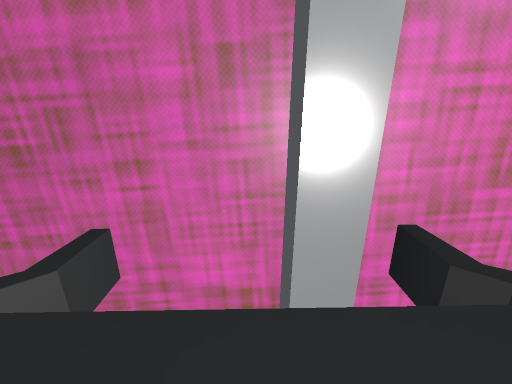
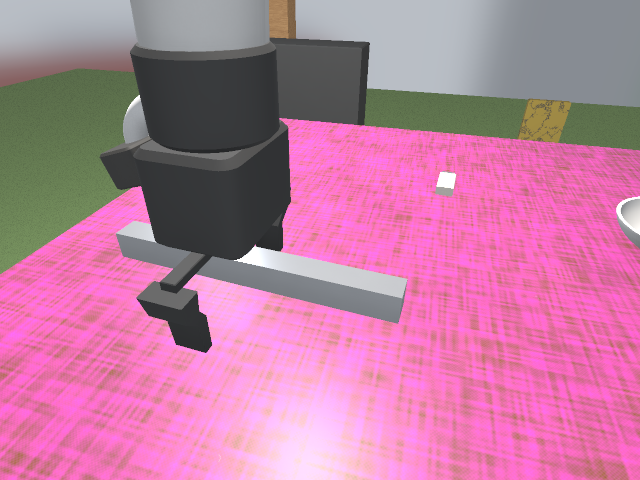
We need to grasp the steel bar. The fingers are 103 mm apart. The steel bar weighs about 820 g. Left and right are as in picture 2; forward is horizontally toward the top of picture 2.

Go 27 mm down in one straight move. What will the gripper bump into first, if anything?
The table
